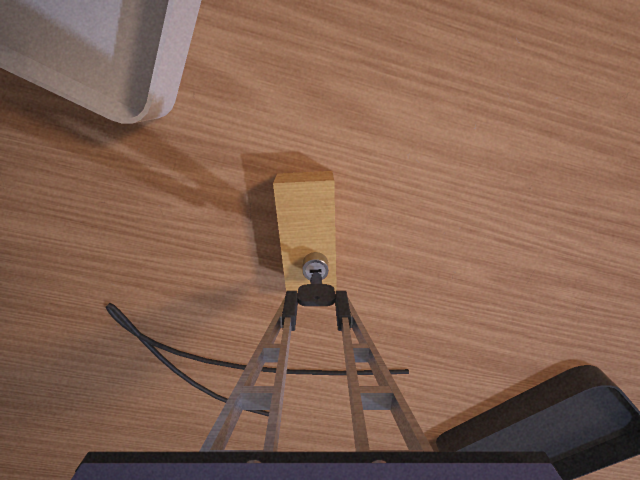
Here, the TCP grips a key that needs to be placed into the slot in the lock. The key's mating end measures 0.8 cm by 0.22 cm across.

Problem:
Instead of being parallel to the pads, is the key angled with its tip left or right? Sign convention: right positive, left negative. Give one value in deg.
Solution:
-1

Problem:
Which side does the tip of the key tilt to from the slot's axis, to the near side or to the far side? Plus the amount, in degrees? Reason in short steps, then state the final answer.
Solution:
Tip at (315, 274)
30 mm back along its center line: (316, 294)
If it were straight, that would be at (315, 301)
The difference has a component of 6.7 px to the near side
At about 1.31 px/mm, that's 6.7 / 1.31 = 5.1 mm
Its rear end leans asin(5.1 / 30) = 10° that way, so its tip points to the far side
Answer: 10° to the far side

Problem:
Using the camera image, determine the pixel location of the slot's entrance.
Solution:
(315, 271)

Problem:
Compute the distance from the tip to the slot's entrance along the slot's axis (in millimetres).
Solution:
2.8

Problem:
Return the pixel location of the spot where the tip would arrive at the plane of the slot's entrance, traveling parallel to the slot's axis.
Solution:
(315, 271)
